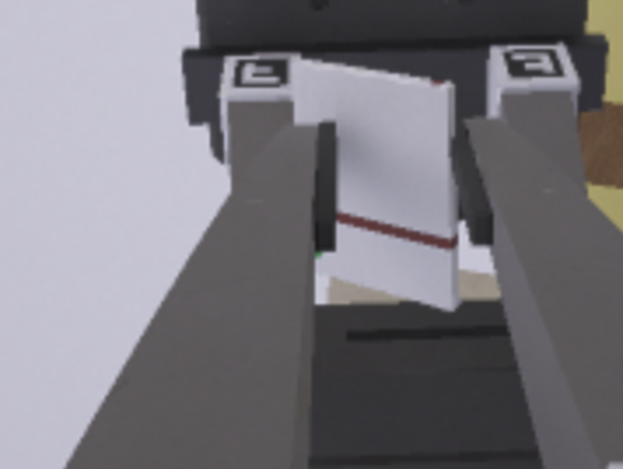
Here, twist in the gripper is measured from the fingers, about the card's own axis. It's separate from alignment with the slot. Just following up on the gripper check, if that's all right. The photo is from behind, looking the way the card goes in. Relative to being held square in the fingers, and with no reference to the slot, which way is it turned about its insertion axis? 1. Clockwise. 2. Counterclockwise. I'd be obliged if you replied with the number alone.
1

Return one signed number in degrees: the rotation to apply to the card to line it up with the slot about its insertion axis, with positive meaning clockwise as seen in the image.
-32

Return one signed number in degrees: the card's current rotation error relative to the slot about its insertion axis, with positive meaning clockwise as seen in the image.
32

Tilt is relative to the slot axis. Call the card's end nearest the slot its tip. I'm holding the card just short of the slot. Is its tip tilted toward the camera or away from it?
Toward the camera.

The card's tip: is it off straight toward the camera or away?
Toward, by 3°.

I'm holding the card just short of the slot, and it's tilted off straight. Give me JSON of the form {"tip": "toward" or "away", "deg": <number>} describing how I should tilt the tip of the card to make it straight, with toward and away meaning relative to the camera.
{"tip": "away", "deg": 3}

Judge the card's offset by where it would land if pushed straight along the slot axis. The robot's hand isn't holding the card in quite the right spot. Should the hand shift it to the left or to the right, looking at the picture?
It should shift it to the right.

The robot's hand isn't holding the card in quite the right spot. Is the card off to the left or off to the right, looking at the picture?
It's off to the left.

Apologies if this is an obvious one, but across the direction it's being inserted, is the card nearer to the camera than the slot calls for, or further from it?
nearer

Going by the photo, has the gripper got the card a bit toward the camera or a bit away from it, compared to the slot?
A bit toward the camera, 1.5 mm.

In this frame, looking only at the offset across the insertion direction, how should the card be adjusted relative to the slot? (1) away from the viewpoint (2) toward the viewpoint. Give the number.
1
